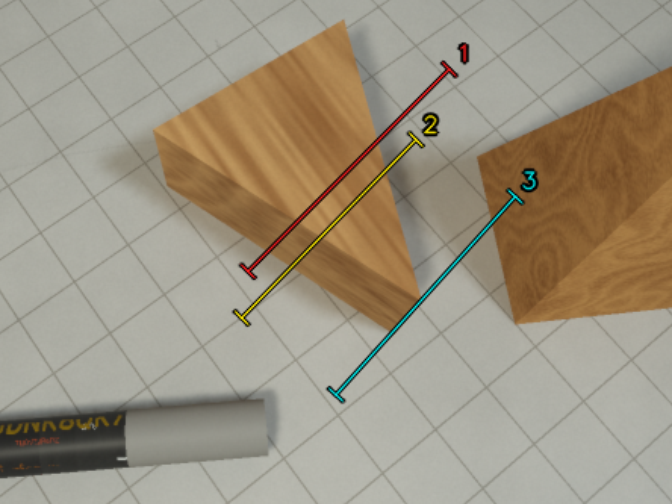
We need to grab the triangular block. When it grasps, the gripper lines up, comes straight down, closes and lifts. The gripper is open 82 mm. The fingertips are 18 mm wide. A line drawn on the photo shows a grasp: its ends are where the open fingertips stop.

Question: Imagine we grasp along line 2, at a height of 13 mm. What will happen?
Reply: It's held firmly, and lifts cleanly.
